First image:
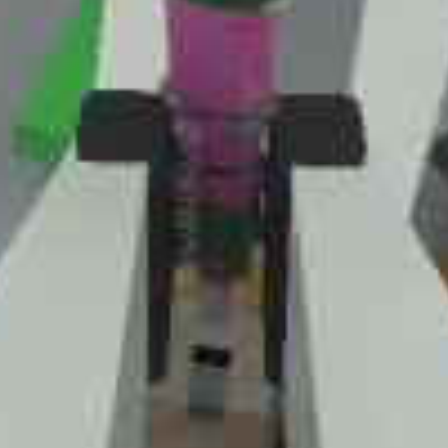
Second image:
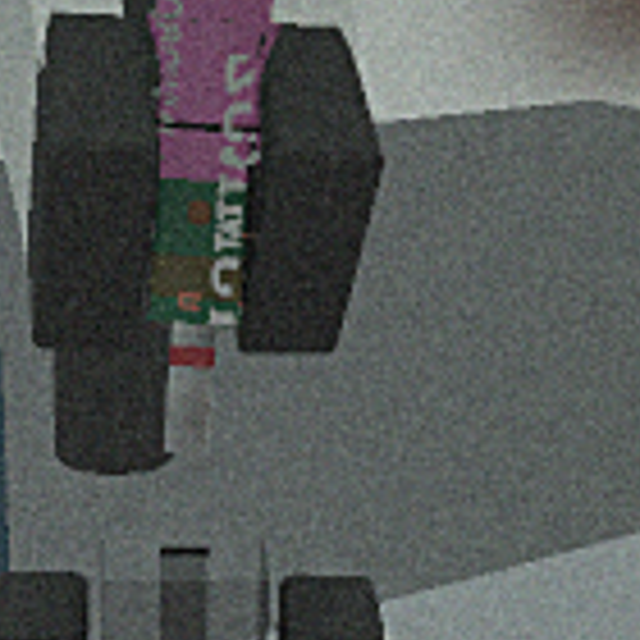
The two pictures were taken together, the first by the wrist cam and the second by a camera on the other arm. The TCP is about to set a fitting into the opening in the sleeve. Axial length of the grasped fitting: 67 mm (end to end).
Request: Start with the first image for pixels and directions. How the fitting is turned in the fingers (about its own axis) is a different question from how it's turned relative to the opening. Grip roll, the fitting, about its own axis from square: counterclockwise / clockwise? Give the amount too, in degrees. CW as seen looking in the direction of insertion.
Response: Hard to tell from this view: probably between 31° clockwise and 4° counterclockwise. I'd look again from closer, or from another side.

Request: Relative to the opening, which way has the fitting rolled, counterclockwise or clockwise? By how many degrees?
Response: Unclear from this view: somewhere between 33° clockwise and 3° counterclockwise. A closer look or another angle would help.

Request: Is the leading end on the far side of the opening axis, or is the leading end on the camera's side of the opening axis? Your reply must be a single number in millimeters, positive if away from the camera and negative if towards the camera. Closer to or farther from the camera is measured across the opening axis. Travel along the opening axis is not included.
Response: -1

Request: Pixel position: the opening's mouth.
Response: (211, 356)

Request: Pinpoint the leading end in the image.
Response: (215, 318)

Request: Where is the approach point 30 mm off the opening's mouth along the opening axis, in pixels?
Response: (232, 178)

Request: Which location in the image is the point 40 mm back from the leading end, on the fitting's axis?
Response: (220, 51)

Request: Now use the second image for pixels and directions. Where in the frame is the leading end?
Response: (186, 450)

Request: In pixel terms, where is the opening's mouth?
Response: (184, 550)

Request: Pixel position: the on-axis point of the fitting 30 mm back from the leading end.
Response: (210, 80)

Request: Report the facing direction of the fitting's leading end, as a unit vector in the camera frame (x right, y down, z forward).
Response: [-0.06, 0.92, 0.38]

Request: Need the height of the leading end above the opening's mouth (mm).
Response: 9 mm

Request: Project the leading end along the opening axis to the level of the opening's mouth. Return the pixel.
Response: (184, 546)

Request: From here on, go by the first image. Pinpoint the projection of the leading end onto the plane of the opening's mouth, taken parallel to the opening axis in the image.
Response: (209, 364)
